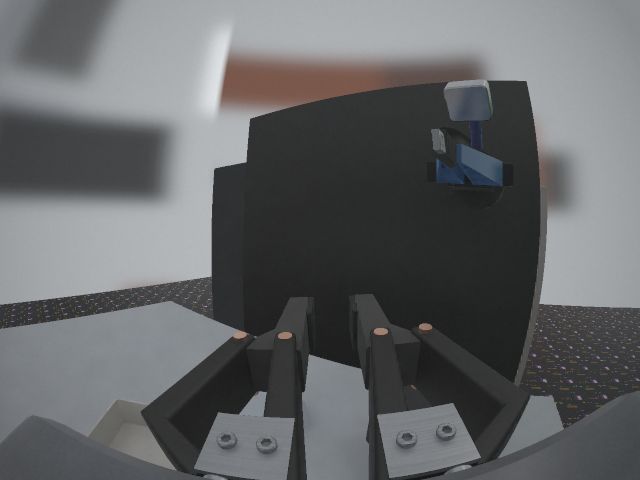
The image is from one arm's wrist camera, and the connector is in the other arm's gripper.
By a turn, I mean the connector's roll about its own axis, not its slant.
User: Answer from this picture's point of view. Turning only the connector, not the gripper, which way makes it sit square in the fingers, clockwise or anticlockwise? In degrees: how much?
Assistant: 7° clockwise

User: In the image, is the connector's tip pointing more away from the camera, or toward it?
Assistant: Toward

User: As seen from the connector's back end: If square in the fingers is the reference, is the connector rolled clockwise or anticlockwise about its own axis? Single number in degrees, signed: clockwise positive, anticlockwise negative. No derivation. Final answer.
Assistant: 7
